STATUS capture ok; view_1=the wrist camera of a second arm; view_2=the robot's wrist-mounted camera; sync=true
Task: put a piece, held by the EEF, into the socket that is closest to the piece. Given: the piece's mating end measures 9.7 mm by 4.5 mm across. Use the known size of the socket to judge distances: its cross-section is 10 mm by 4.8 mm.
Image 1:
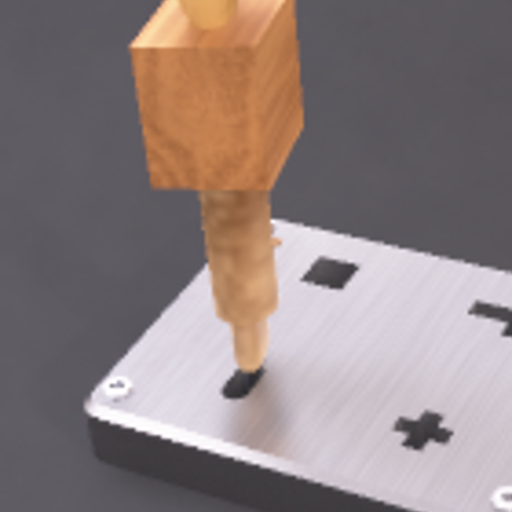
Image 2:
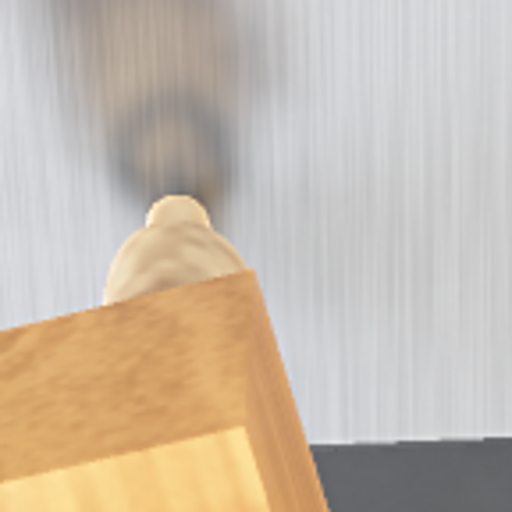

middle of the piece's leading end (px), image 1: (253, 358)
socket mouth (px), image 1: (242, 381)
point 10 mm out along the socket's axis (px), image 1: (238, 331)
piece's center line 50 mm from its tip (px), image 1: (218, 61)
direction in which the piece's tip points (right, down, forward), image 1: [0.10, 0.75, 0.66]
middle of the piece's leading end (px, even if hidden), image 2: (189, 245)
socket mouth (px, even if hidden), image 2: (190, 281)
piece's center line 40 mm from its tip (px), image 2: (155, 498)
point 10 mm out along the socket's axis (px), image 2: (193, 343)
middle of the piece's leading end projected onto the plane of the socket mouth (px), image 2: (188, 234)
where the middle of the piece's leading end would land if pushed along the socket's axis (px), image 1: (254, 367)

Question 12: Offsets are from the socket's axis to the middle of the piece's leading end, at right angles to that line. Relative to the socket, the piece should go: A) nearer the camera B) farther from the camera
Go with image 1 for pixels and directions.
A

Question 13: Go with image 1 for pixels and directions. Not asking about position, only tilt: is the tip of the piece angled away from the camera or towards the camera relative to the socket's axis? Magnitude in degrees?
towards, 5°

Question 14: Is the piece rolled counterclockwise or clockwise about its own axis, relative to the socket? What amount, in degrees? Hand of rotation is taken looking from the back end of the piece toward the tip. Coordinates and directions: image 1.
counterclockwise, 14°

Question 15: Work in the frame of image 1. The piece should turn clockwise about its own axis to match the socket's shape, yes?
yes

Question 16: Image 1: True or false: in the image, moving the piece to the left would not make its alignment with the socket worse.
True

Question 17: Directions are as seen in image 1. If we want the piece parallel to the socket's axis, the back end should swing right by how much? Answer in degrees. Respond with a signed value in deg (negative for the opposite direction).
1

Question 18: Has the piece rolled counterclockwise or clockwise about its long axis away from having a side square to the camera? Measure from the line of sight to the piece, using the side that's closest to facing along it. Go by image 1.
clockwise
